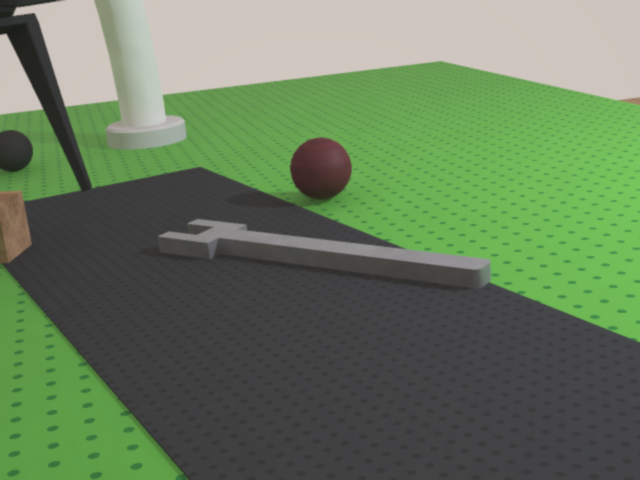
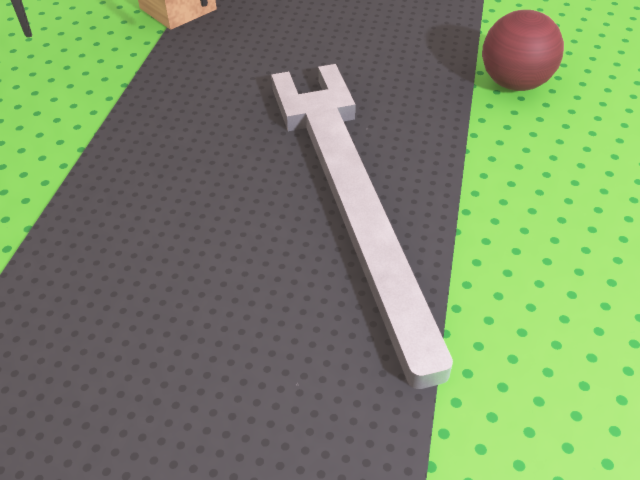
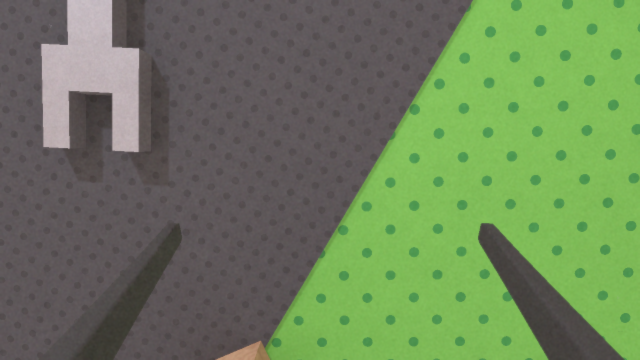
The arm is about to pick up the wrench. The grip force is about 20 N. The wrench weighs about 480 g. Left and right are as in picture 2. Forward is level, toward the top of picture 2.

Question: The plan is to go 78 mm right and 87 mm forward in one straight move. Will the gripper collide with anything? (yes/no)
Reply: no
